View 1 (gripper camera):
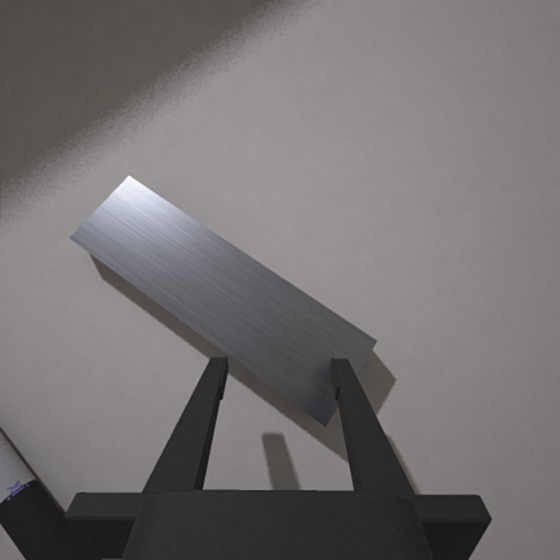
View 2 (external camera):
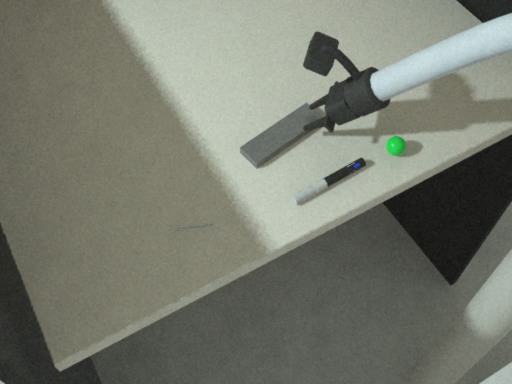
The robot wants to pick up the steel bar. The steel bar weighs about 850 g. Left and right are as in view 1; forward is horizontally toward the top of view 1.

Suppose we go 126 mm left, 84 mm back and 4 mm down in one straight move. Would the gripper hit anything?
No.
